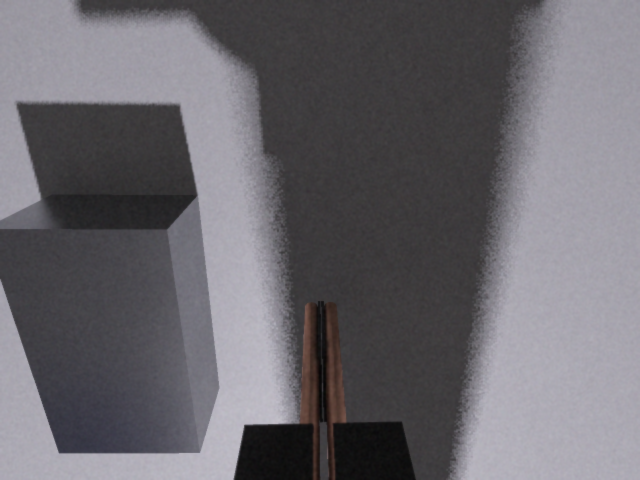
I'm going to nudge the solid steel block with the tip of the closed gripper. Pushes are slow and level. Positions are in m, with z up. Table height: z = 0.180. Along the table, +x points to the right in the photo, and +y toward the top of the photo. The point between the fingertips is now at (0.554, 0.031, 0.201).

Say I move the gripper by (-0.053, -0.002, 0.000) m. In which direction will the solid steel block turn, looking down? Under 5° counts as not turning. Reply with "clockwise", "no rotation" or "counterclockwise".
no rotation
